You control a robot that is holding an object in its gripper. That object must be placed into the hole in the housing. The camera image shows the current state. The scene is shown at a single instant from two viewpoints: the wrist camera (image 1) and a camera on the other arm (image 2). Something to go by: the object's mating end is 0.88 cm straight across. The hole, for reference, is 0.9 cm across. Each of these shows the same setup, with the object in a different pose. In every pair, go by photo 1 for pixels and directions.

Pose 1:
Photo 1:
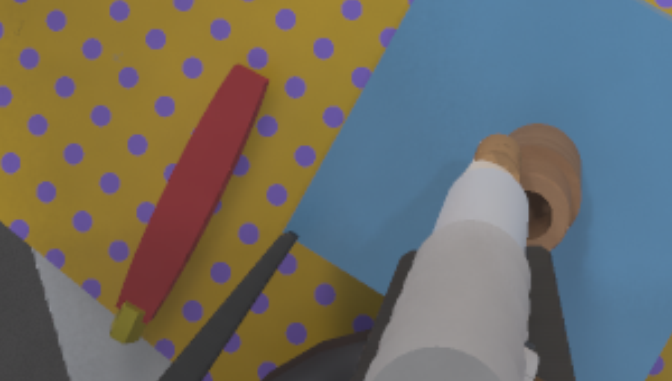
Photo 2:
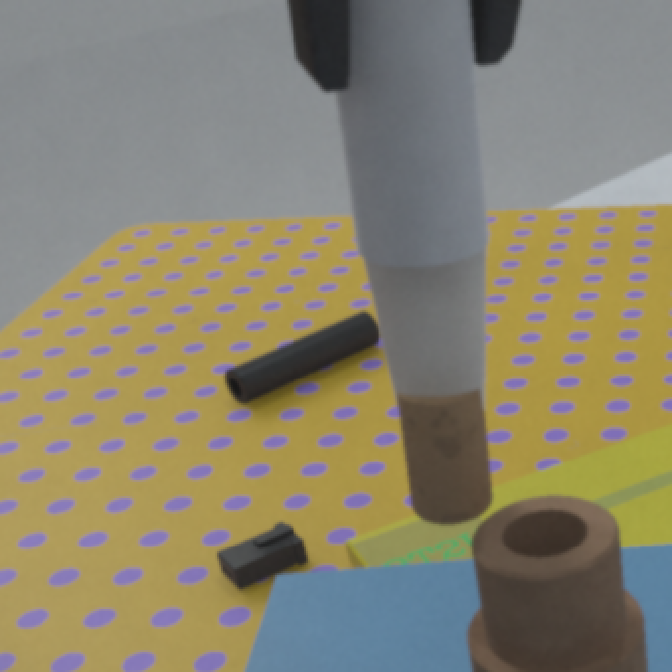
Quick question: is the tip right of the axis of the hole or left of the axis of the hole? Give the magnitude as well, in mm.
8.3 mm left
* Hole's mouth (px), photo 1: (528, 215)
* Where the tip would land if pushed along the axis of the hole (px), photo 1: (499, 156)

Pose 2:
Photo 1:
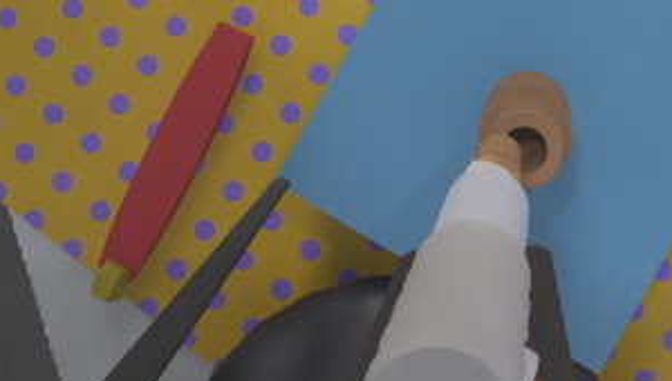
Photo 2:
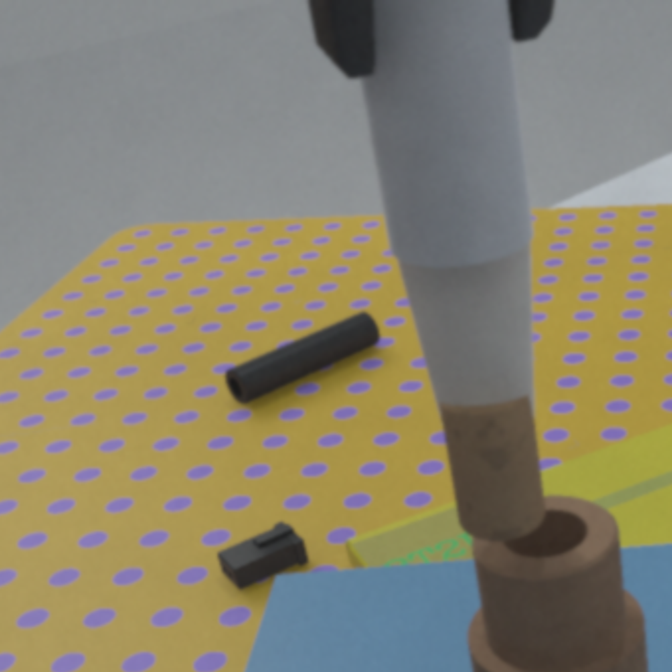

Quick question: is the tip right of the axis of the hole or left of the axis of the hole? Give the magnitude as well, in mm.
4.6 mm left

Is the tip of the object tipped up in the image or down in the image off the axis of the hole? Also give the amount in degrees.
0 deg
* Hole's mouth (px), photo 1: (523, 150)
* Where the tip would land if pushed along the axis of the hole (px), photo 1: (499, 151)

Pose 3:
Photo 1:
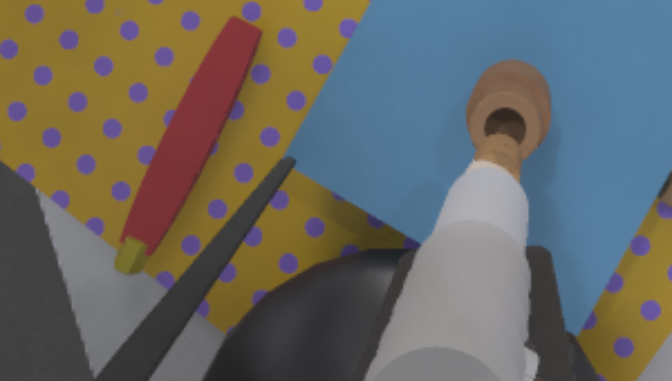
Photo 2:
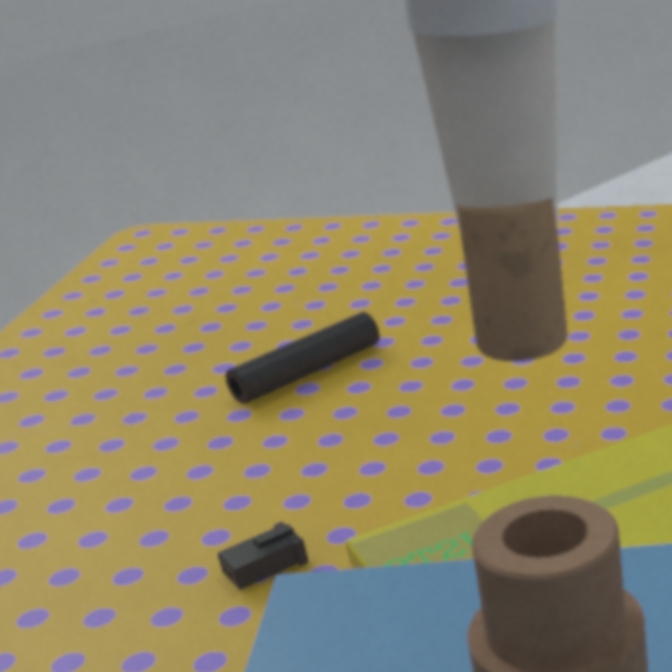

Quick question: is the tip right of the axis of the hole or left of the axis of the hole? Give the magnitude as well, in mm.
0.0 mm

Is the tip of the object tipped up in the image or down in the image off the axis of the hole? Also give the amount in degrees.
0 deg
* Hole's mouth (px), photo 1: (505, 128)
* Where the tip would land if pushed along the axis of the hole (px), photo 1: (505, 128)
